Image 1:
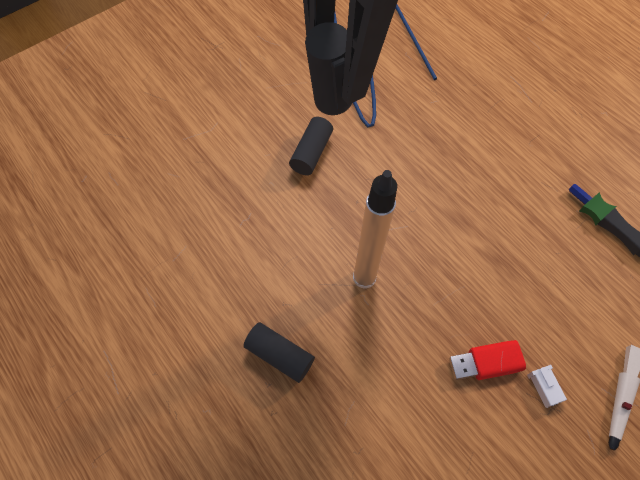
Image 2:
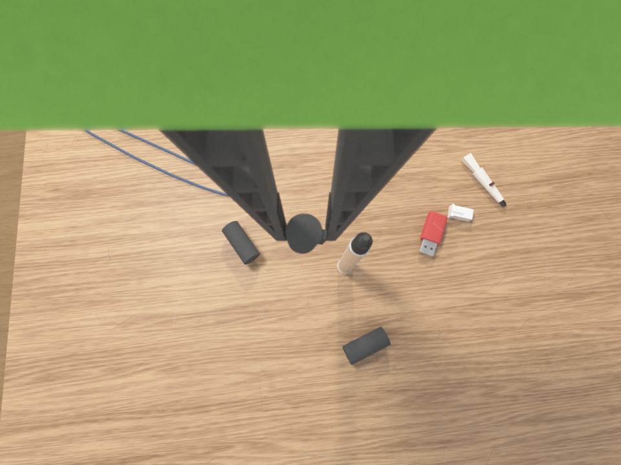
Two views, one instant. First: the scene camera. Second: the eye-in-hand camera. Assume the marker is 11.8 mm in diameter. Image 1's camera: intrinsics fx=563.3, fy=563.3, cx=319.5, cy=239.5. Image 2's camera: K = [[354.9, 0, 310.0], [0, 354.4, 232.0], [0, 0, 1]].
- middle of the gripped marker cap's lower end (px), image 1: [333, 98]
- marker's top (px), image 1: [387, 173]
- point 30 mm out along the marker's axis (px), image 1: [397, 127]
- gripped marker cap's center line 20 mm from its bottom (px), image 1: [330, 67]
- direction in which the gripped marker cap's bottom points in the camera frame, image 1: [0.08, 0.34, 0.94]
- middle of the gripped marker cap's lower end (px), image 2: [302, 238]
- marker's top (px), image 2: [366, 237]
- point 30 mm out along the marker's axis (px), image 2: [376, 223]
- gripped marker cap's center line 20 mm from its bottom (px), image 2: [303, 235]
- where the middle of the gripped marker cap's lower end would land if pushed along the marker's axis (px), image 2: [302, 243]
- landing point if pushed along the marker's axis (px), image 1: [332, 116]

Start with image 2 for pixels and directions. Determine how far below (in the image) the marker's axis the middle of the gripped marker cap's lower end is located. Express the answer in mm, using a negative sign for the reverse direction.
3.4

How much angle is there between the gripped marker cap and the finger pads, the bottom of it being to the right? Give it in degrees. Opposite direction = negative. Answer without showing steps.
-3

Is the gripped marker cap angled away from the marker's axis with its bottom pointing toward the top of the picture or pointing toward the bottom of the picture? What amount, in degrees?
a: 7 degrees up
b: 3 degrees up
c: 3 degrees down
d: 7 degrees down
a

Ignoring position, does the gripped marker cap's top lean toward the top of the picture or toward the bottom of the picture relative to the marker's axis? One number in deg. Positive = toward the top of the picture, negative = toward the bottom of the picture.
-7

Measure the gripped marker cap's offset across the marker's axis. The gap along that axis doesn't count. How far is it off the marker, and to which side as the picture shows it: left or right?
35.5 mm to the left

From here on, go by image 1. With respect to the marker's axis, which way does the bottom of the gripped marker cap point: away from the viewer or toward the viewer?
away
